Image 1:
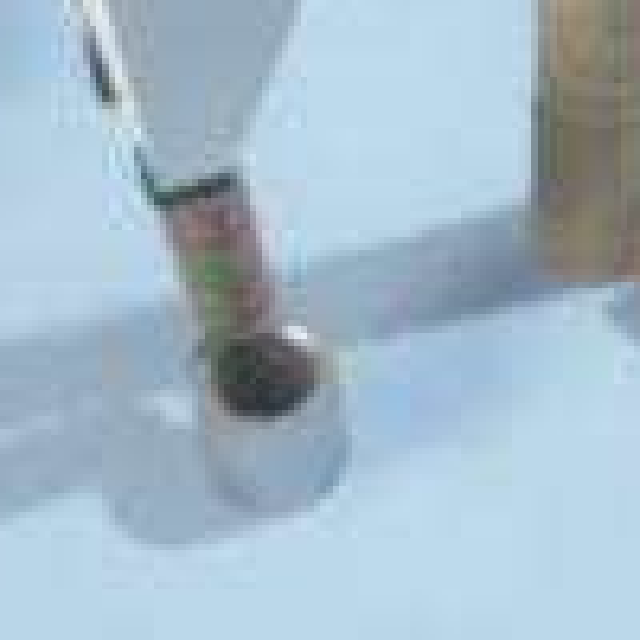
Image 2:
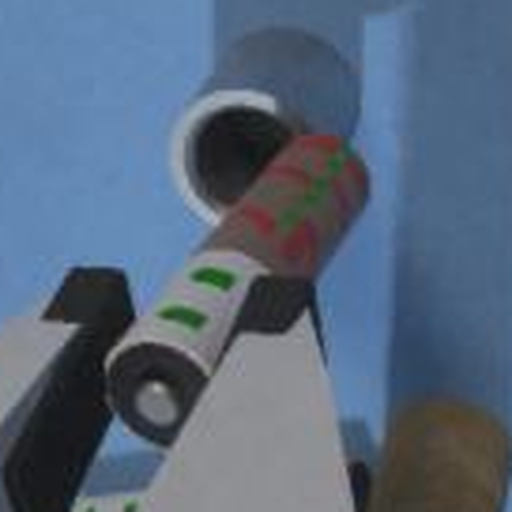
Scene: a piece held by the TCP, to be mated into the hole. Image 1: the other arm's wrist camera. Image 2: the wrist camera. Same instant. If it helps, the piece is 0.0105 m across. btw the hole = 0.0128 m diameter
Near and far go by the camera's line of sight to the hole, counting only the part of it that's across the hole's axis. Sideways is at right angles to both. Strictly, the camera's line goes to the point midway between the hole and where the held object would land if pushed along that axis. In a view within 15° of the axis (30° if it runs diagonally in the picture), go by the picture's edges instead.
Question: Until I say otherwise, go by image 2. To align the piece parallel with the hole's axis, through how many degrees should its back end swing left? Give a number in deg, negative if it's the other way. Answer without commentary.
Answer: -6
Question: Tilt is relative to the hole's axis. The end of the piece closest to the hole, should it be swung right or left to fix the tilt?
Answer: It should be swung left.
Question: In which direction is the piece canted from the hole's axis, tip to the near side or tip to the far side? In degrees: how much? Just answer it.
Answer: 2° to the far side
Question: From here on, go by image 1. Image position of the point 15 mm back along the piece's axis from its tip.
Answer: [210, 228]
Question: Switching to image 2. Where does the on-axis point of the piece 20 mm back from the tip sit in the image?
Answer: [260, 264]
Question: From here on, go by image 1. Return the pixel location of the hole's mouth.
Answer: [262, 370]
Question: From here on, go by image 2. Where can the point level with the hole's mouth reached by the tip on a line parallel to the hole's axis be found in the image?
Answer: [329, 167]
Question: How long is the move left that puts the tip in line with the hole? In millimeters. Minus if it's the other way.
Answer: +7.7
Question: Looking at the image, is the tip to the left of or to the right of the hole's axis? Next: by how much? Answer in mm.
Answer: 7.7 mm right
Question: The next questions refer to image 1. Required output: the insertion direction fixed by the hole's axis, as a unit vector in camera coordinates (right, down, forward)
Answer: [0.01, 0.59, 0.80]
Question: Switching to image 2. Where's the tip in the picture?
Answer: [323, 180]
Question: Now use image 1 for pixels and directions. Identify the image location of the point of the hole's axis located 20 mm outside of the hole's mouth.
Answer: [245, 261]
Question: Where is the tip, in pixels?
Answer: [231, 300]
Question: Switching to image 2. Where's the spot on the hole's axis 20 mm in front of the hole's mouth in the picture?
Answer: [192, 262]
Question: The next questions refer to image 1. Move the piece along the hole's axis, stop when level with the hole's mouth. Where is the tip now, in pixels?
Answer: [234, 315]
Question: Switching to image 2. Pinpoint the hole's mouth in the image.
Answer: [247, 166]
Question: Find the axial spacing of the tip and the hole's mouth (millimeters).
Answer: 2.8
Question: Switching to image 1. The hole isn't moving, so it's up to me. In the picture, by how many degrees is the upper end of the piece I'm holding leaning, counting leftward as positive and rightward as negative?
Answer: 4°
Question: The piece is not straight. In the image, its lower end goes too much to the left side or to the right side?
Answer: right
